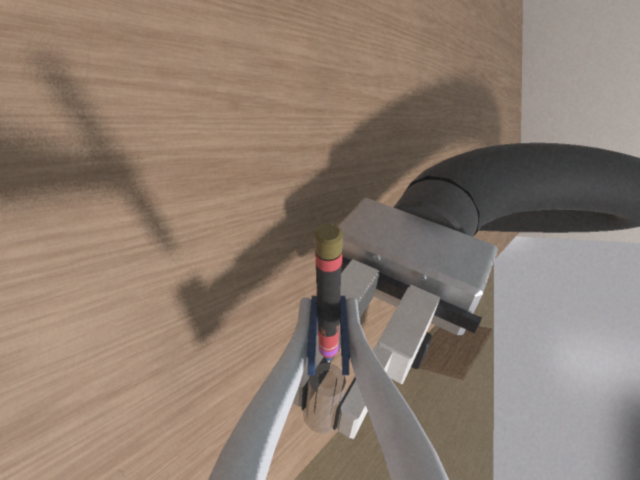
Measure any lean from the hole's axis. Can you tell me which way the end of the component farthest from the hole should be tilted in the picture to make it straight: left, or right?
Right
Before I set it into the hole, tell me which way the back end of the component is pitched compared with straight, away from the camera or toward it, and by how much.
Toward the camera by 9°
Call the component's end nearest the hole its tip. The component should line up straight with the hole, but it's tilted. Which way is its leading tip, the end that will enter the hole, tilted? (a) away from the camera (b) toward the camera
a
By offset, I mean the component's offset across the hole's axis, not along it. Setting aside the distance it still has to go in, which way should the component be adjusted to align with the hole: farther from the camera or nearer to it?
Nearer
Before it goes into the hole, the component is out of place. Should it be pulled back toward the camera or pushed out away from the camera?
Pulled back
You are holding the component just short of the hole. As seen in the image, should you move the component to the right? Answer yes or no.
Yes
